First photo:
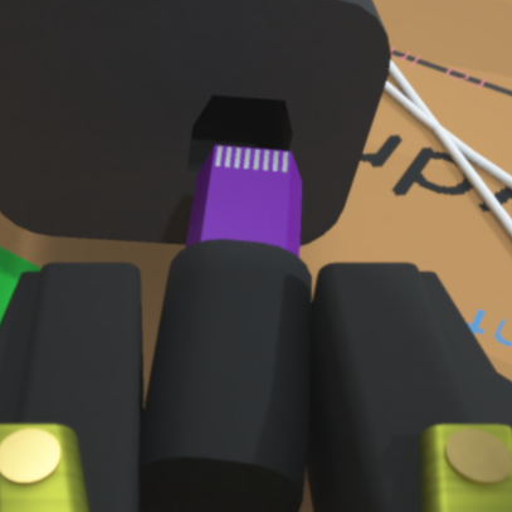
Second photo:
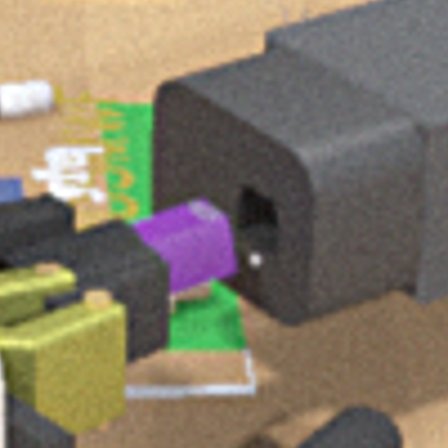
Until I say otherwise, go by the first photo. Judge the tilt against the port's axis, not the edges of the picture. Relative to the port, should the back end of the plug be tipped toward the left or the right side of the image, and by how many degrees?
Toward the right side, 9 degrees
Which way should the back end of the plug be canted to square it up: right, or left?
It should be canted right.
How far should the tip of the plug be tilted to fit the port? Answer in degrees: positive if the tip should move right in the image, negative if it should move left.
-9°
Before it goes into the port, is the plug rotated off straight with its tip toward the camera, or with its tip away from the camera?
It's rotated with its tip toward the camera.
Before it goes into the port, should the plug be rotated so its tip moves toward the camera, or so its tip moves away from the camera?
It should be rotated so its tip moves away from the camera.
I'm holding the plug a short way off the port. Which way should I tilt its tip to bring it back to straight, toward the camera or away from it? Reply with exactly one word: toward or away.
away
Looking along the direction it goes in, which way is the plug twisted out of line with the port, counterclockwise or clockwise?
It's twisted 5° counterclockwise out of line.
